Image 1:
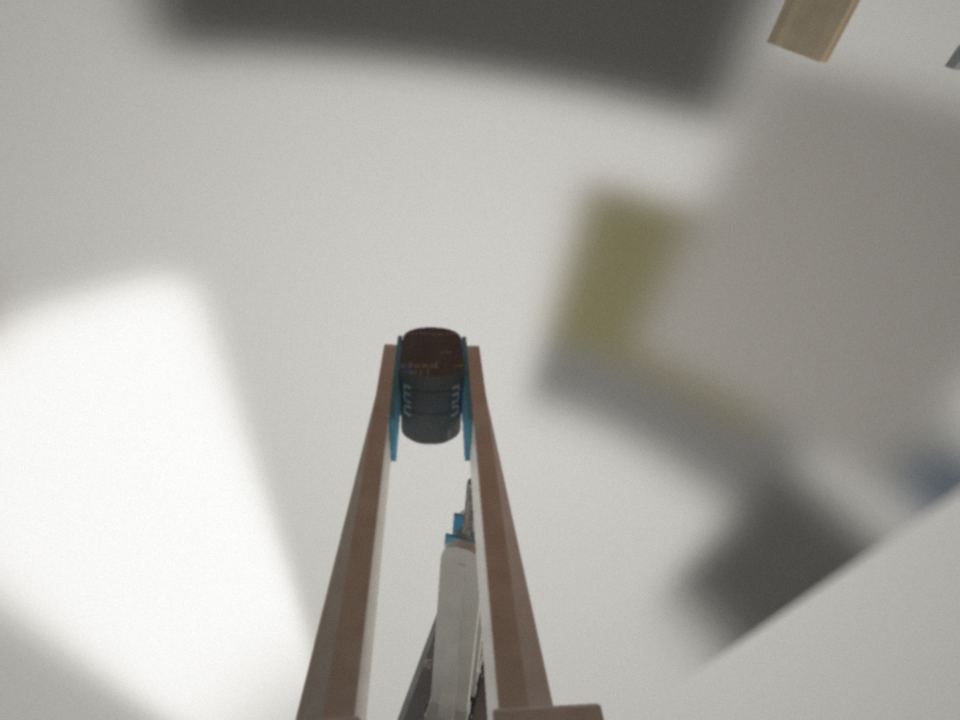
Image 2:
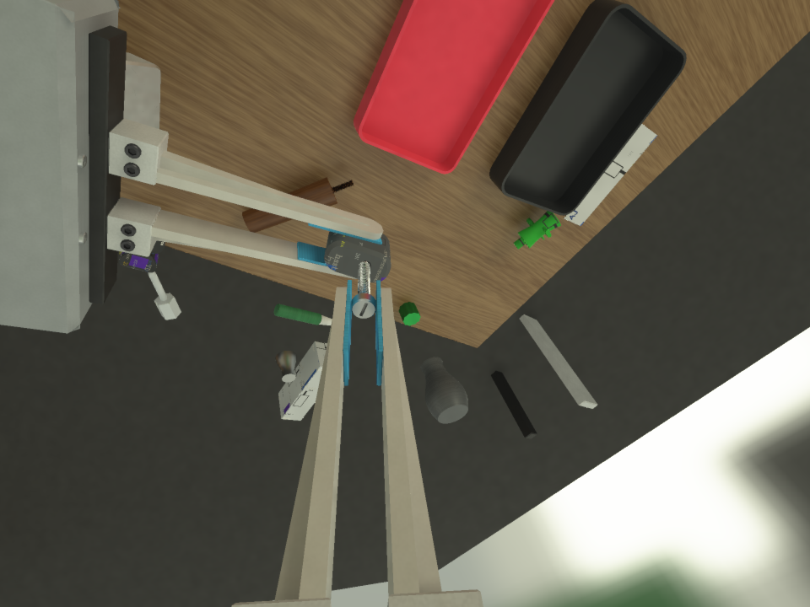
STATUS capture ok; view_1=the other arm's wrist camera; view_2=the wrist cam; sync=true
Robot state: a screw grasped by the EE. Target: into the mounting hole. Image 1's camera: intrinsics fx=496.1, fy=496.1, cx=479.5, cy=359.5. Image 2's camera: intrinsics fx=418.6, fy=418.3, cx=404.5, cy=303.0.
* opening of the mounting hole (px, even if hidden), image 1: (432, 410)
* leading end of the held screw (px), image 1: (473, 481)
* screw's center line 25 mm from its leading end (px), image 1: (469, 531)
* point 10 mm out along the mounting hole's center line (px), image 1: (431, 434)
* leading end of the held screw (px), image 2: (364, 265)
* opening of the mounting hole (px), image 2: (365, 266)
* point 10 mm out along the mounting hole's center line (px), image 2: (364, 276)
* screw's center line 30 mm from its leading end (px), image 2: (363, 308)
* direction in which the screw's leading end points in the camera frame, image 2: [-0.07, -0.61, 0.79]
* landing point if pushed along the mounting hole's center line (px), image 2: (365, 237)
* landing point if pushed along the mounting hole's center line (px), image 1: (477, 419)
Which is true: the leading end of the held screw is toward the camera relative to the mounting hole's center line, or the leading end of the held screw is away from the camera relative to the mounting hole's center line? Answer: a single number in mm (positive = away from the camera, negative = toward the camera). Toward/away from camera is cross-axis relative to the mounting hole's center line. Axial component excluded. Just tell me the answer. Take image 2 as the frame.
-16.0
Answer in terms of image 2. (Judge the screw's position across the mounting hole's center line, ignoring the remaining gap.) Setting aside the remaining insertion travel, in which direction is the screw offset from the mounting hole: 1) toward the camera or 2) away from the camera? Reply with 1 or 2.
1
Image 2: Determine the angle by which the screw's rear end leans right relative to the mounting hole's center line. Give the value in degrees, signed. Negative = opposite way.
0.7
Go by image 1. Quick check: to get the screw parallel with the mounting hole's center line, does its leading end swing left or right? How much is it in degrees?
left, 1.2 deg
